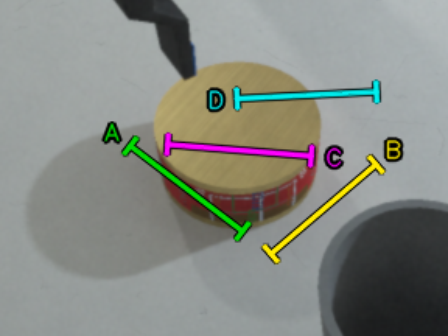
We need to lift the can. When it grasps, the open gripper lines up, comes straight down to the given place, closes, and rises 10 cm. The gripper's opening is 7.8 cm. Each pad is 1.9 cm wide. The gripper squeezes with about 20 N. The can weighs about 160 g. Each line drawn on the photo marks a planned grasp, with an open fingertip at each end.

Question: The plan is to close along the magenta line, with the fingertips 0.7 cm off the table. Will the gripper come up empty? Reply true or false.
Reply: true
